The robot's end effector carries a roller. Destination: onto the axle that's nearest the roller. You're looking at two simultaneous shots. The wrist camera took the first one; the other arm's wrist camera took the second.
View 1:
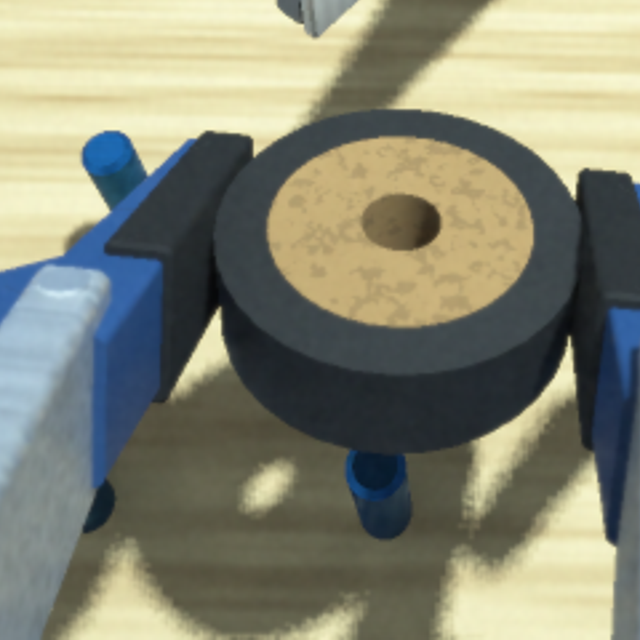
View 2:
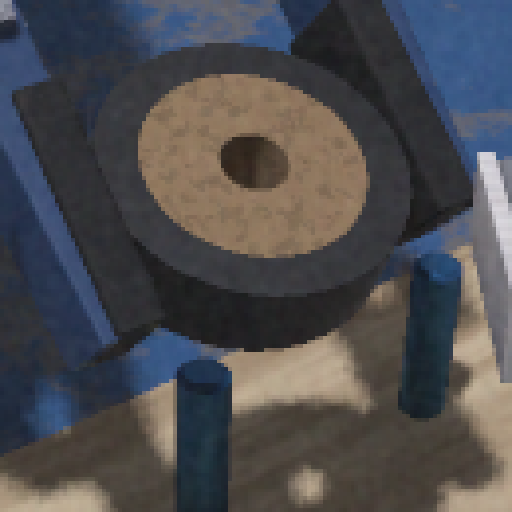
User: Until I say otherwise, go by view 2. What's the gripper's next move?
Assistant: Tilt the roller's top 11 deg left and 19 deg away from the camera, pivoting on its bottom. Shift the roller 3.6 mm left and 11.2 mm away from the camera. Then guide it straight on.
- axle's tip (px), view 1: [375, 465]
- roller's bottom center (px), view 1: [397, 302]
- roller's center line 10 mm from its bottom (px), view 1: [400, 244]
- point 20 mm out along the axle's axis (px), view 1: [366, 428]
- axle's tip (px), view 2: [204, 370]
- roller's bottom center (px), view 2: [232, 223]
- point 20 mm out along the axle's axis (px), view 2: [206, 267]
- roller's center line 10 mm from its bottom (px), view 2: [248, 178]
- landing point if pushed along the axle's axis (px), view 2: [226, 417]
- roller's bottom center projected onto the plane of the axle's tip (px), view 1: [406, 388]
